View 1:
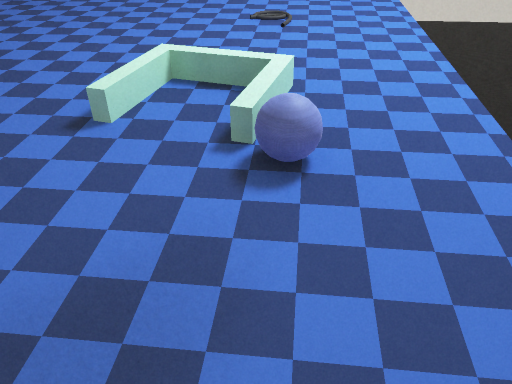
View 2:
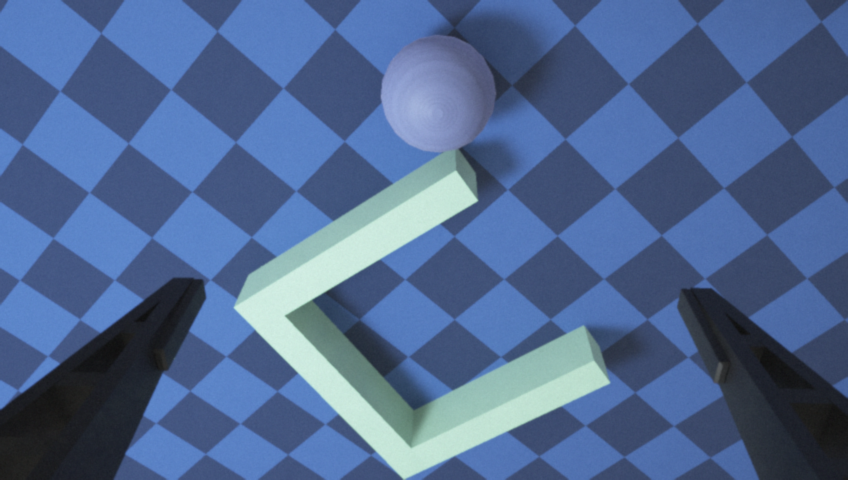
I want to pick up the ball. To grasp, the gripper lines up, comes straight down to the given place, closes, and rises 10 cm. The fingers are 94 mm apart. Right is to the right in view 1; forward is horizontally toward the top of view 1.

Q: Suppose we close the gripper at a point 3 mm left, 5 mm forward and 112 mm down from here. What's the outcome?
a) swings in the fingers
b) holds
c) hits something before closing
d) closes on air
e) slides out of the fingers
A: e
